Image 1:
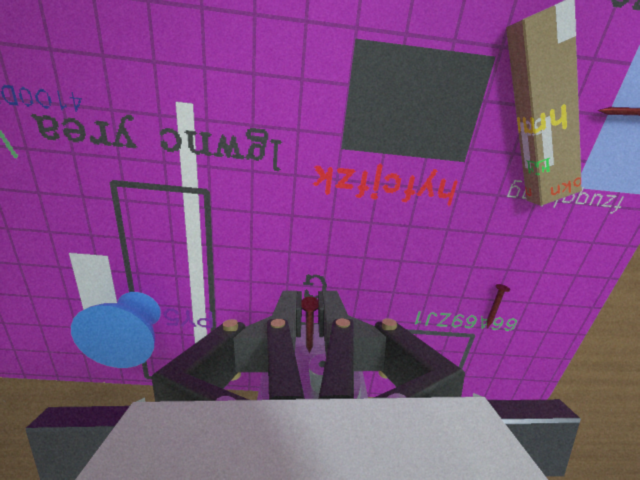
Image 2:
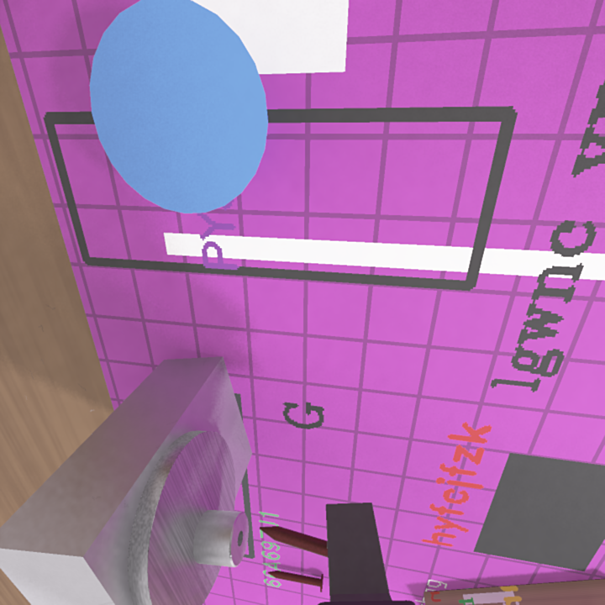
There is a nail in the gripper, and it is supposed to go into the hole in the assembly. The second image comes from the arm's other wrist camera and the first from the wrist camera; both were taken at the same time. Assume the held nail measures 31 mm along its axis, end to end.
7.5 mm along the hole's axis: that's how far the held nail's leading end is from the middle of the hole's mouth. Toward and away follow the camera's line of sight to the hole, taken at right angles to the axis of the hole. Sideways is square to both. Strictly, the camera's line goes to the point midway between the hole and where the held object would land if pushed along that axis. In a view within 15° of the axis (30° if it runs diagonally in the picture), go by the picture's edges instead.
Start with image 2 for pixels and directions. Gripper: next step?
Swing the nail's back end 10° toward the top of the picture, pivoting on its leading end. Move the nail 3 mm toward the bottom of the picture and 5 mm further from the camera. Then push it straight in.
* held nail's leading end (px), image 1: [309, 352]
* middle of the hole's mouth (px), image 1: [322, 364]
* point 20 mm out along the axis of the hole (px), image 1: [319, 330]
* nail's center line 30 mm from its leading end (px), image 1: [309, 305]
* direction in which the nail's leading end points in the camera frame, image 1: [-0.02, 0.85, 0.52]
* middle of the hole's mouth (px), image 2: [240, 538]
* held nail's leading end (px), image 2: [259, 527]
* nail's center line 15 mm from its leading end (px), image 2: [309, 543]
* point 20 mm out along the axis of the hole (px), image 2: [305, 543]
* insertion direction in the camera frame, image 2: [-0.97, 0.08, 0.22]
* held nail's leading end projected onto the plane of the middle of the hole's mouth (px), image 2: [235, 526]
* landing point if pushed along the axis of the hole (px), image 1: [310, 364]
